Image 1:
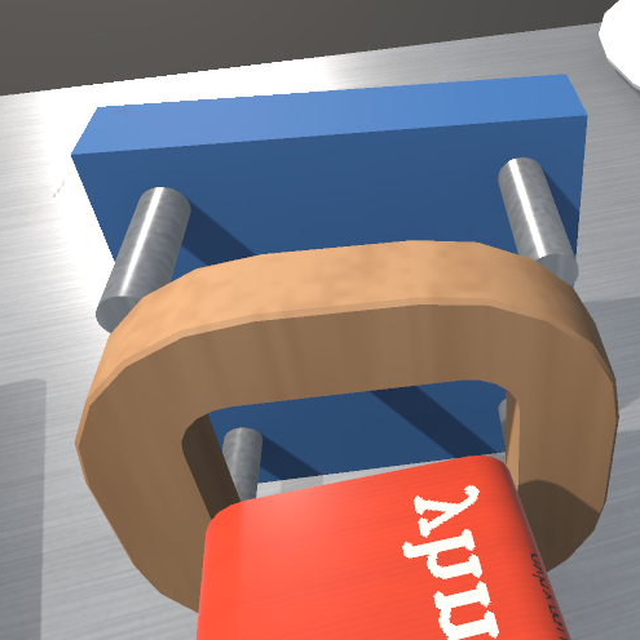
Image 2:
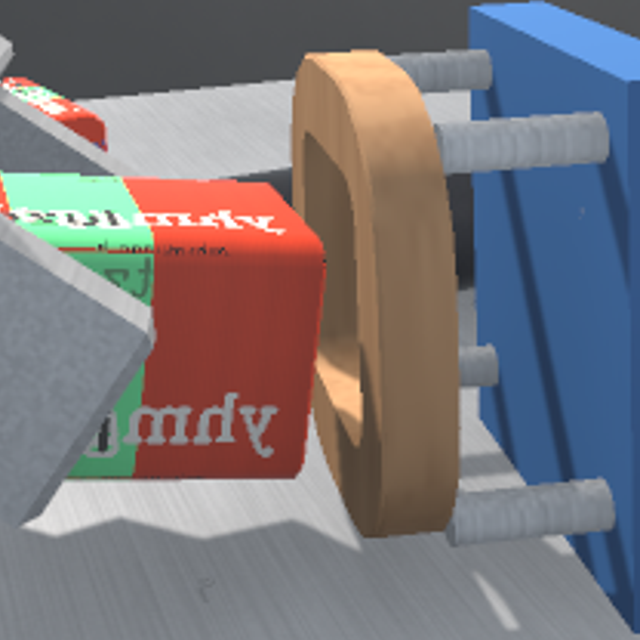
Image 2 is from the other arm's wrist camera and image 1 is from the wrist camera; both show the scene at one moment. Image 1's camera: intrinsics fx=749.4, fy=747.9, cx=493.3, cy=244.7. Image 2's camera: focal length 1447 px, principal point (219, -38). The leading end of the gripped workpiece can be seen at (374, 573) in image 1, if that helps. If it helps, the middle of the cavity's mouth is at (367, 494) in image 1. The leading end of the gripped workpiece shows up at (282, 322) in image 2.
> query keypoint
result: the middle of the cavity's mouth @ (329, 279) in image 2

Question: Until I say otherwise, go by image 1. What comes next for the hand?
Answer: Swing the gripped workpiece's rear end 5° to the left and 9° away from the viewer, pivoting on its tip. Shift the gripped workpiece 4.5 mm toward the viewer. Then guide it straight in.
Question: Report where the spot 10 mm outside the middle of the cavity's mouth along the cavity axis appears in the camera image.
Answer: (369, 595)
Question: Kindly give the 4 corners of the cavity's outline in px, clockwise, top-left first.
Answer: (166, 414), (521, 373), (516, 554), (242, 593)
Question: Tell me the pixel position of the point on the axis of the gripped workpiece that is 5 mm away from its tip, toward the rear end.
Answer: (380, 621)
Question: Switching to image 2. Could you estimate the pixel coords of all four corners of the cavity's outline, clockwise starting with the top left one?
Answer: (301, 121), (353, 185), (363, 464), (310, 356)
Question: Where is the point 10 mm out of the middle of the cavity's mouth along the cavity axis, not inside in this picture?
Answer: (242, 287)
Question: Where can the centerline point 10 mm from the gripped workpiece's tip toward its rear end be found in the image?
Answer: (195, 321)
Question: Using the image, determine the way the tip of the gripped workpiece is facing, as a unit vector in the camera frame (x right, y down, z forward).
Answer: [0.97, 0.07, 0.24]
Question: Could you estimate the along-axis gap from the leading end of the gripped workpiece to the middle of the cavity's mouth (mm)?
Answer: 5.6 mm
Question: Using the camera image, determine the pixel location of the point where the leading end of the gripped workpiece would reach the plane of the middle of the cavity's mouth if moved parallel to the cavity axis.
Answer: (331, 318)
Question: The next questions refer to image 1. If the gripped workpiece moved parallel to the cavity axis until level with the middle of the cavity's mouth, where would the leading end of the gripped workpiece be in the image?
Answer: (373, 520)
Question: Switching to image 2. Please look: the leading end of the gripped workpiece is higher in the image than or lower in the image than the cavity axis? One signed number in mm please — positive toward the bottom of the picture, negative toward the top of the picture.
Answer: 4.2
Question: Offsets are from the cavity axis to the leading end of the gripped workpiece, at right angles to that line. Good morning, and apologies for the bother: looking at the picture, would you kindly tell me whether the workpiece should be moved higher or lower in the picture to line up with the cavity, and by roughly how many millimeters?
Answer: Higher, by 4.2 mm
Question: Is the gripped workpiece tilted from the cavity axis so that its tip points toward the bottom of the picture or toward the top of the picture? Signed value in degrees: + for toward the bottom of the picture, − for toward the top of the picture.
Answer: 6
